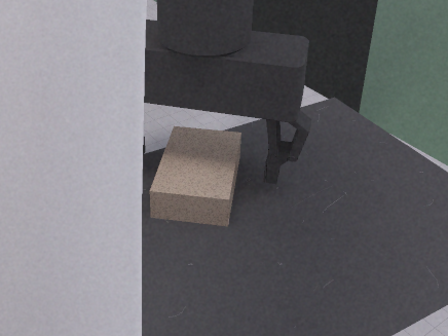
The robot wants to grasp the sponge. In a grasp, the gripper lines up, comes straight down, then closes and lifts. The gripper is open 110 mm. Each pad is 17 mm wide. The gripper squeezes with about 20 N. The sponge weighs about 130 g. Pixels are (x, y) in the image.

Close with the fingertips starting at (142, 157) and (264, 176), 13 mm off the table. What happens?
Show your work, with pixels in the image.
Way in: clear.
The fingers overlap it by 14 mm from their tips.
Width at the pads: 63 mm
Once gripped, the pads press on it about 5° from head-on.
Weight: about 130 g
Center of mass: (198, 172), 10 mm horizontally from the middle of where it's gripped
The pads can hold that.
Answer: It's held firmly, and lifts cleanly.
